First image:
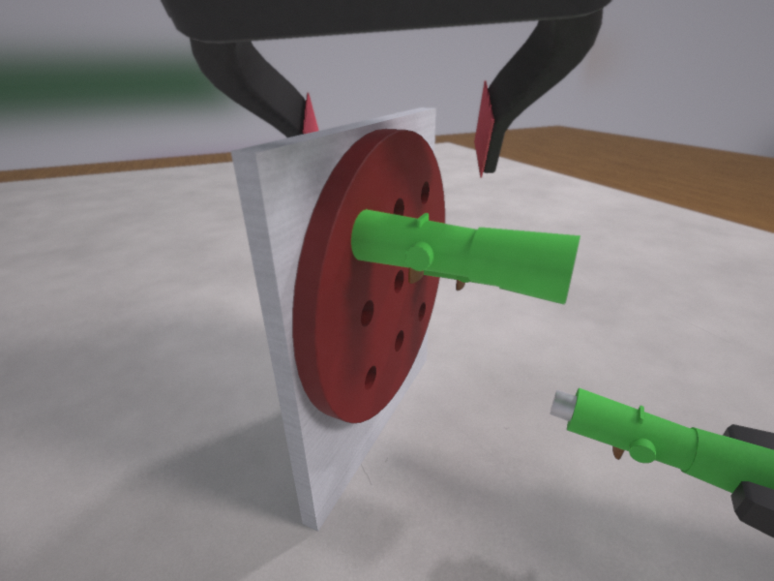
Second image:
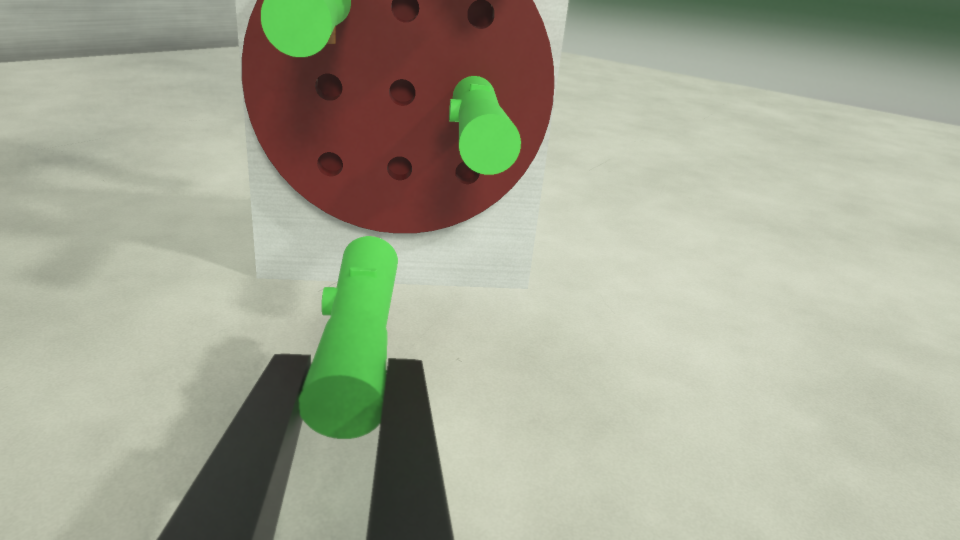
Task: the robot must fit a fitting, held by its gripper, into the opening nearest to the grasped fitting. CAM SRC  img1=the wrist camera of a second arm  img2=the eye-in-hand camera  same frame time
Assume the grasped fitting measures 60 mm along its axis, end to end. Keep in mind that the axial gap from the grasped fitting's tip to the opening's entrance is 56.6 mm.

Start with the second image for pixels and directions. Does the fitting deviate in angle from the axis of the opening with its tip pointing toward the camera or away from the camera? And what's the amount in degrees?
3.7 deg toward
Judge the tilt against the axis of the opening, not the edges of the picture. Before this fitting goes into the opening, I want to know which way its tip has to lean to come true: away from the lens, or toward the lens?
Away from the lens
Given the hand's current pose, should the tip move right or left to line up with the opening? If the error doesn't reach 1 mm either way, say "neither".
right
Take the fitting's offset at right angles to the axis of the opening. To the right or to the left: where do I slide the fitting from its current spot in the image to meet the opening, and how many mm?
To the right, 5.0 mm
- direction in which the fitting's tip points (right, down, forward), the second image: [-0.05, -0.51, 0.86]
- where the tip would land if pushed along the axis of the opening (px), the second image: (383, 177)
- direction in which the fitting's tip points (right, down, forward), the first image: [-0.89, -0.26, 0.37]
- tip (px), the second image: (372, 248)
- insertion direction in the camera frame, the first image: [-0.90, -0.20, 0.38]
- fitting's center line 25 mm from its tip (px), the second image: (362, 301)
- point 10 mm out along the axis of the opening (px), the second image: (398, 178)
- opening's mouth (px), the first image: (399, 340)
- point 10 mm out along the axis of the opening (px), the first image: (423, 347)
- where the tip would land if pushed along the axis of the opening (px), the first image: (393, 356)
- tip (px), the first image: (553, 401)
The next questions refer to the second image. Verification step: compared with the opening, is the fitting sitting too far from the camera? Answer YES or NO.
YES
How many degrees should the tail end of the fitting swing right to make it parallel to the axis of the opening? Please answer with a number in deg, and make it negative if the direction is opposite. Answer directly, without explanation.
+1.3
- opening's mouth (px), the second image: (399, 168)
